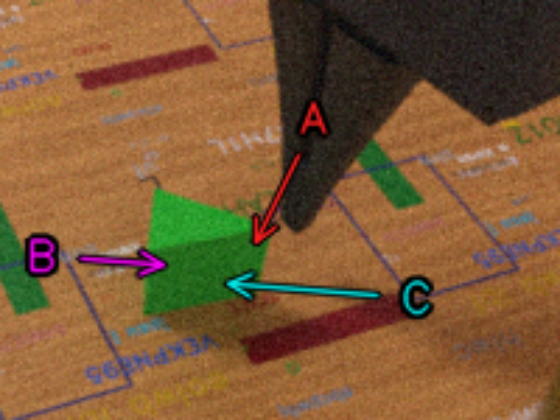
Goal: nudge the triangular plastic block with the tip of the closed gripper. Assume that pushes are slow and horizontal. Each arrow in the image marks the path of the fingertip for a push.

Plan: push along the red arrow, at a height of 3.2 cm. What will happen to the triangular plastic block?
It slides, and turns clockwise by about 20° (seen from above).
